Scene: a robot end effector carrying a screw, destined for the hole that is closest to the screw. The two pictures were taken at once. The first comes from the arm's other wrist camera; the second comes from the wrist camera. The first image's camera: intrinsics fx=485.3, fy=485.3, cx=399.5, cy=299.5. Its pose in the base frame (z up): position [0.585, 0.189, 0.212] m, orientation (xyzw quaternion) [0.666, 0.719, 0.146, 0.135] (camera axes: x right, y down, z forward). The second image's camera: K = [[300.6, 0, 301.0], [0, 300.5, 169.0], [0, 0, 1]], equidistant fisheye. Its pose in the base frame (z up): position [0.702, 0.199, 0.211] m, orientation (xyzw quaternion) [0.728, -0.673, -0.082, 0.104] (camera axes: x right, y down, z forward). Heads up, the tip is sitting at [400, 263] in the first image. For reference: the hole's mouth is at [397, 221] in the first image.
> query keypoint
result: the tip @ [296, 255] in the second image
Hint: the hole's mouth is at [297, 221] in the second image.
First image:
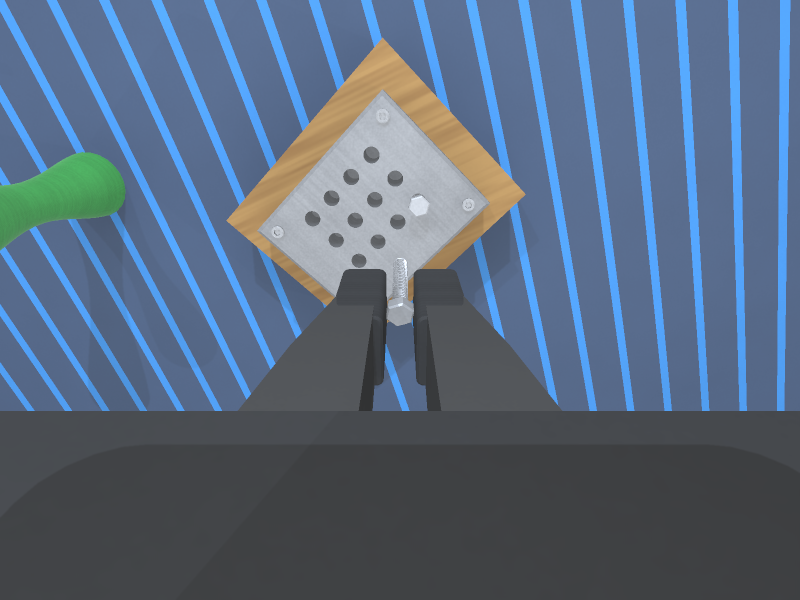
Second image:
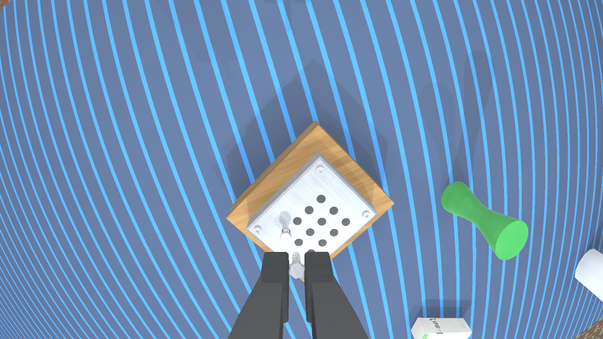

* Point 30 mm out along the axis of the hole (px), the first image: [397, 247]
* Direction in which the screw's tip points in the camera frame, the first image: [0.01, -0.61, 0.79]
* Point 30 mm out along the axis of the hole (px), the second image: [297, 245]
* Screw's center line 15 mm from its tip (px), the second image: [296, 265]
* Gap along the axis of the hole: 41.5 mm
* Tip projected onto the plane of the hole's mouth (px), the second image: [295, 219]
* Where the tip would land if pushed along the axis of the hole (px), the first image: [400, 225]

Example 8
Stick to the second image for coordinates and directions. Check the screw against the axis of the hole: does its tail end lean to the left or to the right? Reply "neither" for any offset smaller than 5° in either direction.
neither

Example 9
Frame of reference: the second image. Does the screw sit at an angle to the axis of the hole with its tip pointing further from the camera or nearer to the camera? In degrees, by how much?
15° further

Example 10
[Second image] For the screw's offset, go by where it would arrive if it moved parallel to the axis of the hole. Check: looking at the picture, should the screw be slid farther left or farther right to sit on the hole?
Farther right

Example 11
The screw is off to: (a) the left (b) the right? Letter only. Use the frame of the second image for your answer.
a

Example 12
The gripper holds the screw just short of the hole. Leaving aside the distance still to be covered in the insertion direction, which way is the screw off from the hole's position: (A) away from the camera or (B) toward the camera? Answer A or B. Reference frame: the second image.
B

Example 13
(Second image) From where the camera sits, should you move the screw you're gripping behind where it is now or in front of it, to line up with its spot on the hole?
Behind
